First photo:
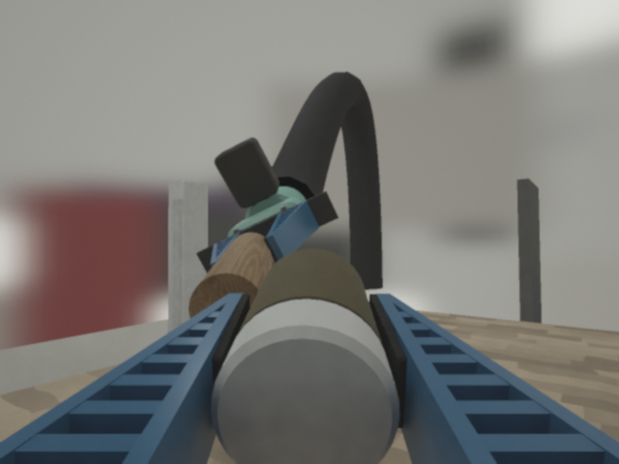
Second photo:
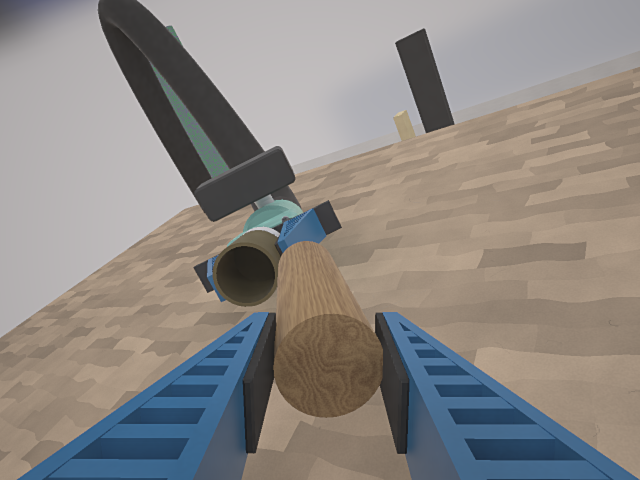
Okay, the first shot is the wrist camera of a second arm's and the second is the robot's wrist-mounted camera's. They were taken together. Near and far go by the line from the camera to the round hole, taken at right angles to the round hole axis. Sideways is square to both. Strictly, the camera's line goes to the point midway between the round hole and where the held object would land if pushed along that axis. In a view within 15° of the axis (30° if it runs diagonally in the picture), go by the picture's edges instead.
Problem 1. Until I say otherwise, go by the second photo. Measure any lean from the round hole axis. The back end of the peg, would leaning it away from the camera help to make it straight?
Yes
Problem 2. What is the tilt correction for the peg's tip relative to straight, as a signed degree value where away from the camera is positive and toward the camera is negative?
-2.7°
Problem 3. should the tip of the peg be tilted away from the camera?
no
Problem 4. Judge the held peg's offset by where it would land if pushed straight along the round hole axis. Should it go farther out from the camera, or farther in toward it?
Farther out from the camera, 16.4 mm.
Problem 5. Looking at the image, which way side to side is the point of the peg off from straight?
Left
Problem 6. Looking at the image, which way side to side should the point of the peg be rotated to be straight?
Right
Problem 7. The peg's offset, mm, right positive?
21.4 mm
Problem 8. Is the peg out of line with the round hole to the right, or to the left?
right
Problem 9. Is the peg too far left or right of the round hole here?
right
